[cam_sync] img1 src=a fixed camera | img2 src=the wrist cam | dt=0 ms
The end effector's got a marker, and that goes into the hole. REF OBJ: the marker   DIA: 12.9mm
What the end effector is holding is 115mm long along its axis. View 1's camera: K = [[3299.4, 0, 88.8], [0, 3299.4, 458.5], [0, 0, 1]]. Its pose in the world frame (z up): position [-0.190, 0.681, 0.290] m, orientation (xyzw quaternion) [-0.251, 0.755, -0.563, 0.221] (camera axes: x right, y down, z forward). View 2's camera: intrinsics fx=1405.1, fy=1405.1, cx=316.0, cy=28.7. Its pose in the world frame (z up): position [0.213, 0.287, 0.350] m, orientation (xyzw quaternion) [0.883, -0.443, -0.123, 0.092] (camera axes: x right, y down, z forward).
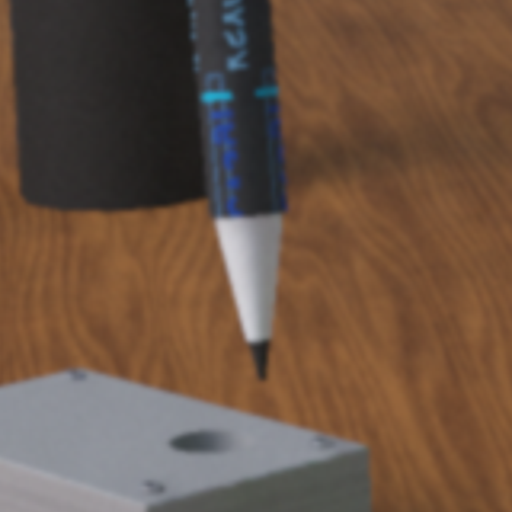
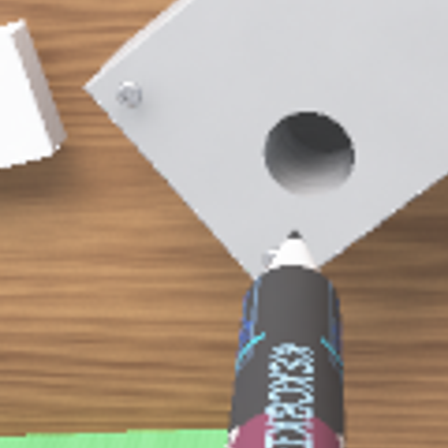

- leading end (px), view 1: [262, 380]
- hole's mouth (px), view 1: [211, 441]
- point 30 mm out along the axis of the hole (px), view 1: [203, 264]
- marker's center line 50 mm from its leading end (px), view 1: [237, 74]
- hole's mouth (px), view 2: [308, 154]
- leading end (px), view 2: [294, 233]
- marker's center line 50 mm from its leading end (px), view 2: [288, 391]
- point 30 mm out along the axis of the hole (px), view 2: [278, 233]
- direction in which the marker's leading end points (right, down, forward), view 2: [0.00, -0.23, 0.97]
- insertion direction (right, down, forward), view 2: [0.14, -0.27, 0.95]
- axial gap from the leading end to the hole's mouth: 10 mm
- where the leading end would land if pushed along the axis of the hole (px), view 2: [304, 207]
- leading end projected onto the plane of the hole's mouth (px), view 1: [264, 440]
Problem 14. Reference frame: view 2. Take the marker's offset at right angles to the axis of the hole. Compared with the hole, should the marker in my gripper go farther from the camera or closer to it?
It should go closer to the camera.
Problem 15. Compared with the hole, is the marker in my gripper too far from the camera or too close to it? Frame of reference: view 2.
It's too far from the camera.
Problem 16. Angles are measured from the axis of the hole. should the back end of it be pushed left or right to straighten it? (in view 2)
left
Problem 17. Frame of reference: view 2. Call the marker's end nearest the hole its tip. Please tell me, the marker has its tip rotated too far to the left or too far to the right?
Too far to the left.
